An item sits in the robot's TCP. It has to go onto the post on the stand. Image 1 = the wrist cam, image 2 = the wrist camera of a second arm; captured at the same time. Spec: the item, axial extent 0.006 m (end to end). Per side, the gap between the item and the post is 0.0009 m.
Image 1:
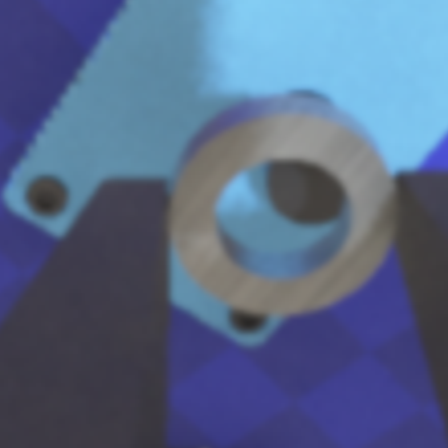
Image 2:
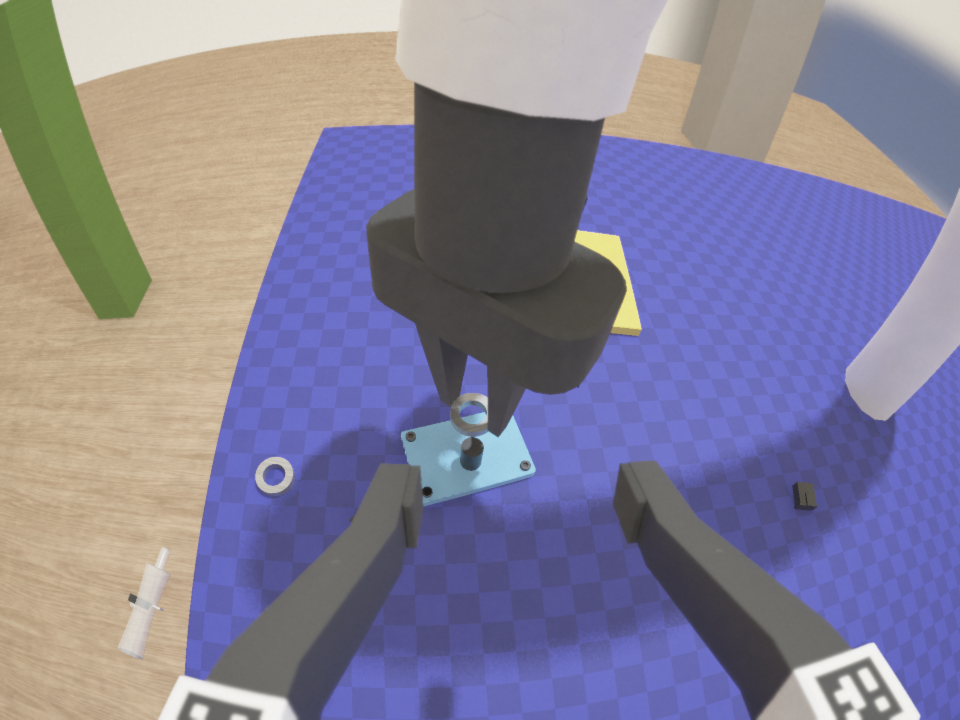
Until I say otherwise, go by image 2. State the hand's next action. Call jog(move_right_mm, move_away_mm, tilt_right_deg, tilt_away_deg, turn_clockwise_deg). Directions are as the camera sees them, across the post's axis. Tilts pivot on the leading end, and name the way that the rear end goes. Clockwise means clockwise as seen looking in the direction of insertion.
jog(2.0, -8.7, 1, 2, 0)
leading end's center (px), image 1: (279, 196)
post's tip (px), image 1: (314, 183)
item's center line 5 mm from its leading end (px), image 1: (283, 218)
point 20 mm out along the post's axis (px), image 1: (334, 258)
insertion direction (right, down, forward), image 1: [-0.05, -0.52, 0.86]
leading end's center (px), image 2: (472, 417)
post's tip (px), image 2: (472, 446)
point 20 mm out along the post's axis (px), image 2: (474, 429)
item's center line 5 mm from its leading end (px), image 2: (473, 412)
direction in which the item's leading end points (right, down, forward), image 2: [-0.06, 0.59, 0.81]
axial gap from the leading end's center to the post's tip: 17.4 mm
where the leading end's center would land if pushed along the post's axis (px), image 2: (470, 433)
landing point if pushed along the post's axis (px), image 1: (269, 136)
